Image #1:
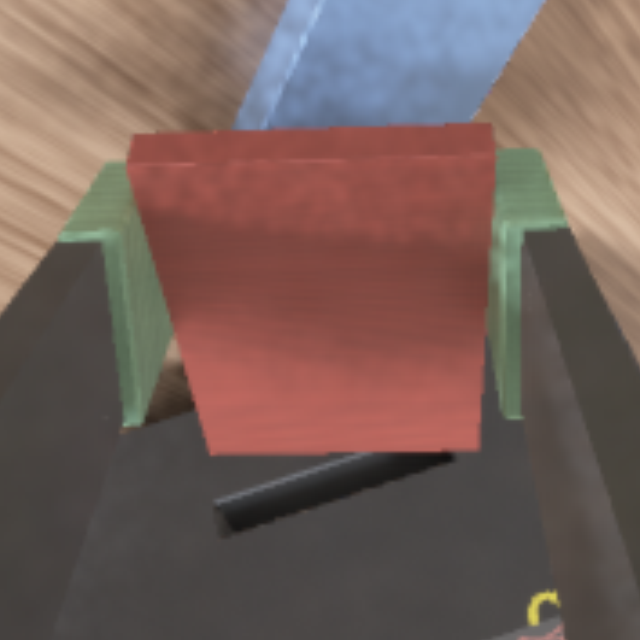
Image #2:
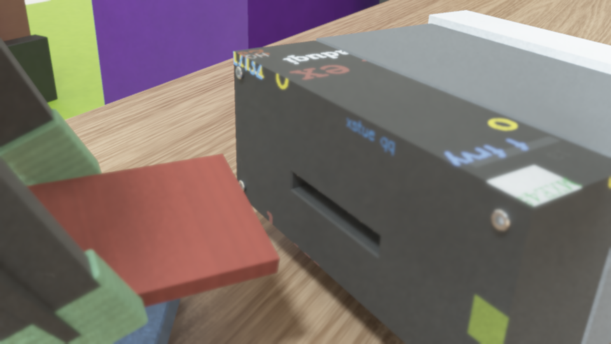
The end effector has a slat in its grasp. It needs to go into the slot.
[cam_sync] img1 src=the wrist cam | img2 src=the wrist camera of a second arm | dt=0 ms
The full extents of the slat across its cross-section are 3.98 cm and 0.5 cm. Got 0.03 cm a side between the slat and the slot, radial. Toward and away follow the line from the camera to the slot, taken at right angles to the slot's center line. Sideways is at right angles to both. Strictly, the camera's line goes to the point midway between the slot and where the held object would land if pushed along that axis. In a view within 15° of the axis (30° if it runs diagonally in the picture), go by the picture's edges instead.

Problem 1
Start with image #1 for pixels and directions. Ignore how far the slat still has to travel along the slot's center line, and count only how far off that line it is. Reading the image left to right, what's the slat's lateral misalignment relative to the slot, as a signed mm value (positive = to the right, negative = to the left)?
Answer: +3.9 mm
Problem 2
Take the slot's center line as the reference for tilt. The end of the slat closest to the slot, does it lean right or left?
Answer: It leans left.
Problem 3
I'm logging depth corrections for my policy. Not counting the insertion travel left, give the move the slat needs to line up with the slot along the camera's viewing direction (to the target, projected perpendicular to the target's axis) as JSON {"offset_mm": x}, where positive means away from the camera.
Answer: {"offset_mm": 5.4}
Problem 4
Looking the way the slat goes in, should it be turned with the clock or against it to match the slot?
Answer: Against it
